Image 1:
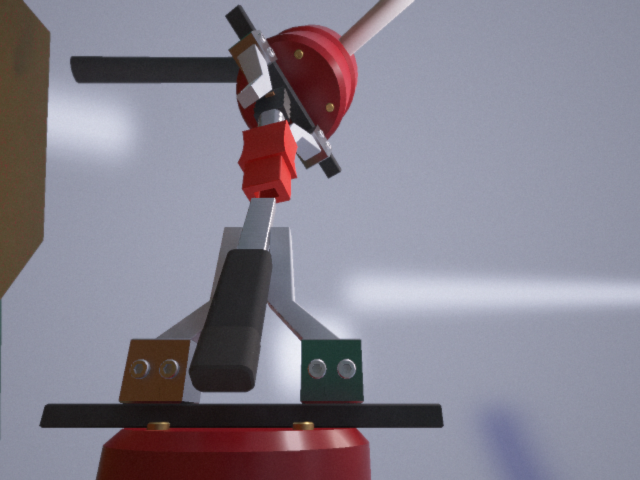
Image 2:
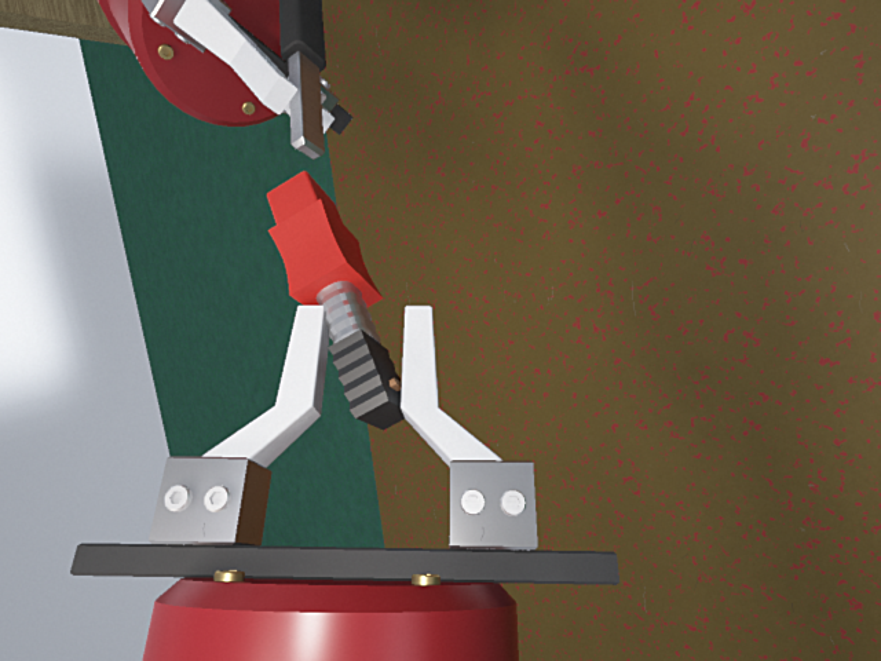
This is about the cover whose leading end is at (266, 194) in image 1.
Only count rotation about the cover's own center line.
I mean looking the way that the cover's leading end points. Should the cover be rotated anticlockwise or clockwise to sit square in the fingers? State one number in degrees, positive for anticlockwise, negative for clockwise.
-19
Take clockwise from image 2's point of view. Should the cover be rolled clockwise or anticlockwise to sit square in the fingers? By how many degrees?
Clockwise, 19°
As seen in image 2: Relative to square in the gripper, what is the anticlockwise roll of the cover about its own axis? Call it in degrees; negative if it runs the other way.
19
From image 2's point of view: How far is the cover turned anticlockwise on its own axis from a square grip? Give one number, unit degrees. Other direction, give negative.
19
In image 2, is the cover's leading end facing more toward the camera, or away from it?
Away
